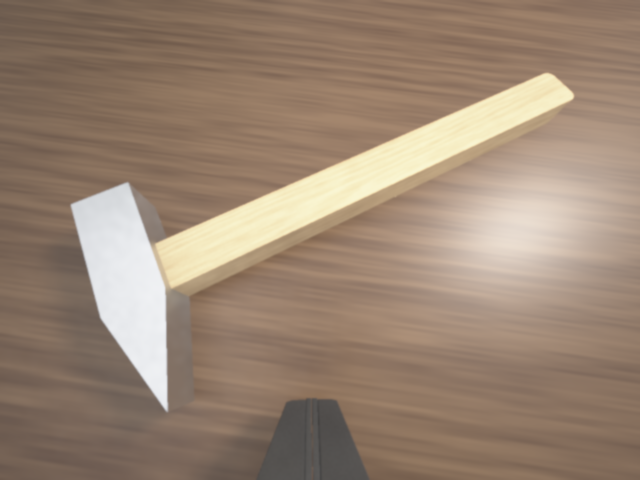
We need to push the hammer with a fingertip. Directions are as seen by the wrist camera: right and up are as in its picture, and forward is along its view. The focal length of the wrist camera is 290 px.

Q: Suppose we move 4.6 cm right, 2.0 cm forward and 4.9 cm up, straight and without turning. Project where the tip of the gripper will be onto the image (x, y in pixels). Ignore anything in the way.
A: (421, 265)

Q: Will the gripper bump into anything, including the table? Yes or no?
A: No

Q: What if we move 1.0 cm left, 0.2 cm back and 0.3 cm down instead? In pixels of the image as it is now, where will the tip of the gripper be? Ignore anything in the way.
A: (281, 418)
